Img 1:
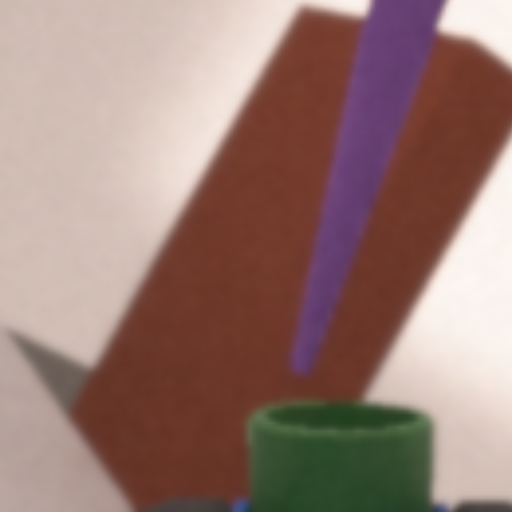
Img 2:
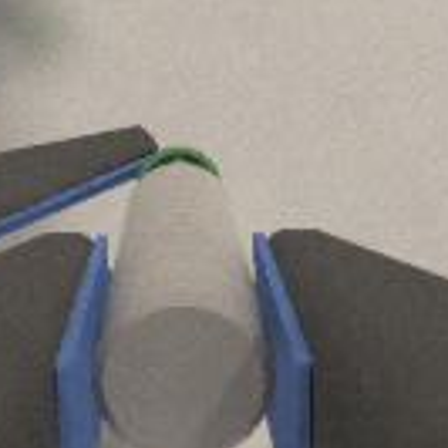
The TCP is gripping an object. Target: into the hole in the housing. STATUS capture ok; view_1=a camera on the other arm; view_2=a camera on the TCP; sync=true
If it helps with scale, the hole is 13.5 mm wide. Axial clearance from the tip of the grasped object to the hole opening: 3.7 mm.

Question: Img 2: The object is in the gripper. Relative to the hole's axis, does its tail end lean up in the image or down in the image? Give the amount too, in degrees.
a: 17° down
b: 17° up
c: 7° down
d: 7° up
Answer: a
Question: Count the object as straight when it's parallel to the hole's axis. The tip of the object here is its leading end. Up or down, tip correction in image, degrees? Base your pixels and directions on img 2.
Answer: Down 17°
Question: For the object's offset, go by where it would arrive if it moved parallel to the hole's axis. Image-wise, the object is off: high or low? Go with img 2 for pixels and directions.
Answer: High
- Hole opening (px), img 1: (342, 415)
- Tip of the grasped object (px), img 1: (300, 369)
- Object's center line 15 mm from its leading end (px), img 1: (347, 206)
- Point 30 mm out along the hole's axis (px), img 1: (345, 66)
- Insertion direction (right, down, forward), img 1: [-0.01, 1.00, 0.07]
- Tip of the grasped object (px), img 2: (179, 164)
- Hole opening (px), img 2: (179, 188)
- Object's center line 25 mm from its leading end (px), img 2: (179, 187)
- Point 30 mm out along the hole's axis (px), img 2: (180, 165)
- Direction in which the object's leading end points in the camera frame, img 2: [-0.04, -0.01, 1.00]
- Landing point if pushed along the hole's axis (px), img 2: (179, 167)
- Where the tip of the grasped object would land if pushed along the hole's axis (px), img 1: (300, 411)
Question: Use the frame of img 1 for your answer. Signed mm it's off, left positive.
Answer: 4 mm
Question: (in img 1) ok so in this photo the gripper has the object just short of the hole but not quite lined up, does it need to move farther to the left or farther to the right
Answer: farther to the right
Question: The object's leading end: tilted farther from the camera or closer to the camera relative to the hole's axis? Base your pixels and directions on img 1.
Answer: Farther
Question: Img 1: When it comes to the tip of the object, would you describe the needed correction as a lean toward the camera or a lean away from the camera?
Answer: Toward
